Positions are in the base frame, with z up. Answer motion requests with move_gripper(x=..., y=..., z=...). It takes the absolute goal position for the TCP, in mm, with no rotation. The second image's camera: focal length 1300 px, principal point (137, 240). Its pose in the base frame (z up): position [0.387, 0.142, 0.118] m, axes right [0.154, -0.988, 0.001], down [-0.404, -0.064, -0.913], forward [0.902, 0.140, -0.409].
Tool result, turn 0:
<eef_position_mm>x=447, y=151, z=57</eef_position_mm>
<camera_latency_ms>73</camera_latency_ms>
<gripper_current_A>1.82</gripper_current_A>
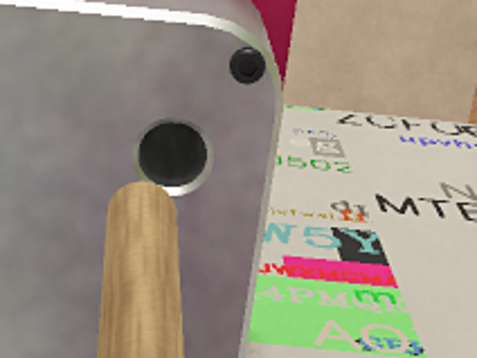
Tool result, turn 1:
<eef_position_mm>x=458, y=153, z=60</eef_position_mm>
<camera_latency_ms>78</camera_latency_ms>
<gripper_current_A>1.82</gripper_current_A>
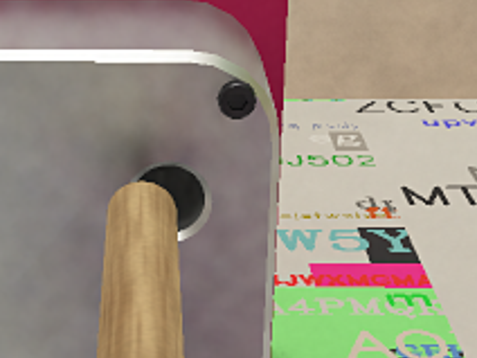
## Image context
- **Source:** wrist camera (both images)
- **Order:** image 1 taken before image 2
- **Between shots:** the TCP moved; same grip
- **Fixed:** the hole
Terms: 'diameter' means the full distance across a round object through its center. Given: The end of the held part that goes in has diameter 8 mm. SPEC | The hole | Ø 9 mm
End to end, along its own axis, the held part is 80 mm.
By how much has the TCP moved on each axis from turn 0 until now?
x=11, y=2, z=3
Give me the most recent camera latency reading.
78 ms
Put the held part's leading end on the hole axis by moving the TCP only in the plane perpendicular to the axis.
move_gripper(x=458, y=150, z=58)
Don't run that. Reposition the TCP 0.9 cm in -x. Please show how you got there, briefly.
Now at x=458, y=153, z=60
Move by x=-9, y=0, z=0
x: 458 - 9 = 449
y: 153 + 0 = 153
z: 60 + 0 = 60
Answer: move_gripper(x=449, y=153, z=60)
